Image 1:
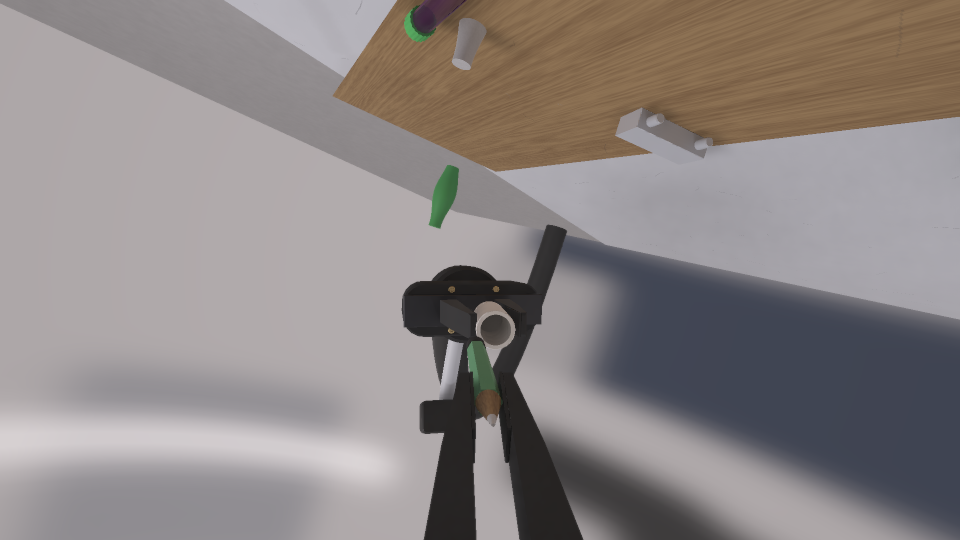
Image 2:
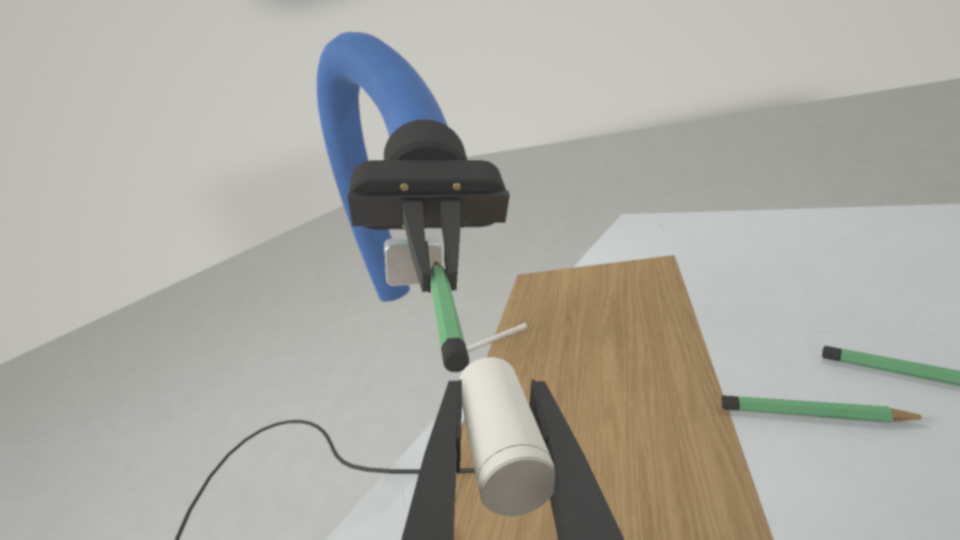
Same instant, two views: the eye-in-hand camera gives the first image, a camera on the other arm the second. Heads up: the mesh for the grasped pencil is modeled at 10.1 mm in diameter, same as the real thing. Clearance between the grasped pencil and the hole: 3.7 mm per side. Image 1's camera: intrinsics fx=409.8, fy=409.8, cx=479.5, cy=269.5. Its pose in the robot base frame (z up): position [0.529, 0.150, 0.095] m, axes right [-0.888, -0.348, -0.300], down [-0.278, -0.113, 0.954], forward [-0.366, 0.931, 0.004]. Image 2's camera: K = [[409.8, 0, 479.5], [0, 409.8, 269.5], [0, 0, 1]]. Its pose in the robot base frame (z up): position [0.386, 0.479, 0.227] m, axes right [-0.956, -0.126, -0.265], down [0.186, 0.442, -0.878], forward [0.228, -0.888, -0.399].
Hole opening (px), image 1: [495, 330]
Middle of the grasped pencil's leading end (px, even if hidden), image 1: [475, 344]
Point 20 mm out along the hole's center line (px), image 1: [499, 336]
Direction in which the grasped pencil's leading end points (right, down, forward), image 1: [-0.06, -0.03, 1.00]
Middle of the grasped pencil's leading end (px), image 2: [456, 363]
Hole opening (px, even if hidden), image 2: [487, 381]
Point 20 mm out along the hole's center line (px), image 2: [478, 352]
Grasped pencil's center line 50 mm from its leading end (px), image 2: [444, 303]
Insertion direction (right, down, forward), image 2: [0.17, 0.37, -0.91]
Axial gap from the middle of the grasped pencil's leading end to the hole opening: 2.4 mm
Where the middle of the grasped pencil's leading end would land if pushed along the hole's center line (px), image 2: [457, 366]
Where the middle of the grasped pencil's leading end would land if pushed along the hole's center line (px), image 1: [475, 344]

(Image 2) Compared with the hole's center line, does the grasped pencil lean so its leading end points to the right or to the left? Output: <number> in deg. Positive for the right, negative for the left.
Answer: 0

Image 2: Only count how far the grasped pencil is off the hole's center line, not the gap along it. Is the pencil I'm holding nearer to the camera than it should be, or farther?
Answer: It's nearer than it should be.

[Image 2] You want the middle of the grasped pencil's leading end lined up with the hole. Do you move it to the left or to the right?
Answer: Right
